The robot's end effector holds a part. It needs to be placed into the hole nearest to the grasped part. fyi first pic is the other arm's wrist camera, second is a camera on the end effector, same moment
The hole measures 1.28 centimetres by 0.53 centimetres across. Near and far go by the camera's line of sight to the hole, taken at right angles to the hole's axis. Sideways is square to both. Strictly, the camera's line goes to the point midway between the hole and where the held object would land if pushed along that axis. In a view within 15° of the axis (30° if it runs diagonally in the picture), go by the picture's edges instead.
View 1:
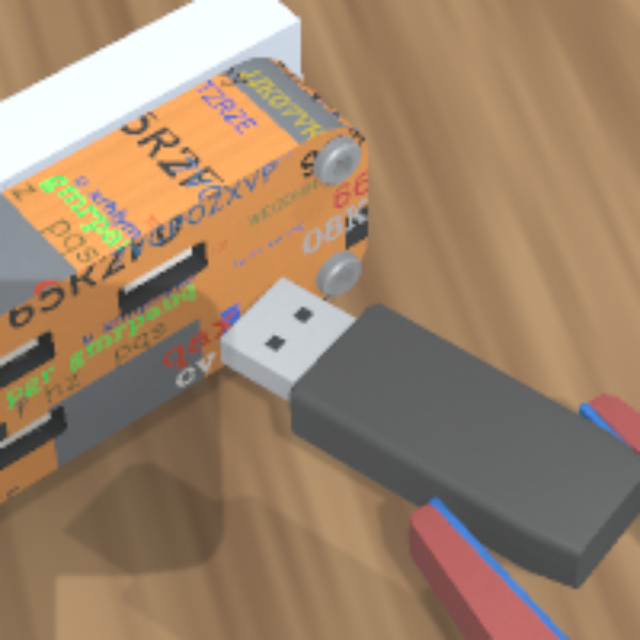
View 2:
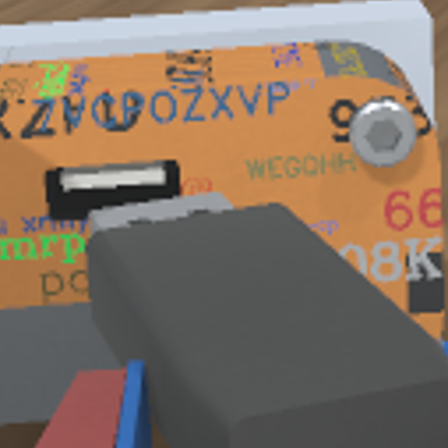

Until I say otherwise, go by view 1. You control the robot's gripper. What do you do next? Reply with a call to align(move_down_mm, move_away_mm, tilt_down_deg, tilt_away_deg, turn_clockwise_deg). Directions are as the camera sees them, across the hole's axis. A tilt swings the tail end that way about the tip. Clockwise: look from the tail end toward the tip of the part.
align(3.9, -1.7, 13, -5, 0)
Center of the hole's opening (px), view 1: [163, 278]
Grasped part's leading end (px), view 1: [251, 318]
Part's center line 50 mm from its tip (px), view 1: [606, 522]
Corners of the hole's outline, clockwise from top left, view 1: [116, 290], [205, 238], [207, 267], [120, 318]
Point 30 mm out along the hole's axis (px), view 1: [322, 435]
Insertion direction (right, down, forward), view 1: [-0.68, -0.62, 0.39]
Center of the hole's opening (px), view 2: [113, 190]
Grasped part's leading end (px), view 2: [157, 224]
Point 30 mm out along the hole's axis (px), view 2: [100, 305]
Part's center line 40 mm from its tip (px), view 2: [296, 389]
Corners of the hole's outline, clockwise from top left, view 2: [42, 168], [178, 158], [183, 212], [48, 222]
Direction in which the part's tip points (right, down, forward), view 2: [-0.33, -0.28, 0.90]
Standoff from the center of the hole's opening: 11.4 mm
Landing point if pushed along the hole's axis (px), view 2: [158, 186]
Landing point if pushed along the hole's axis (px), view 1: [192, 261]
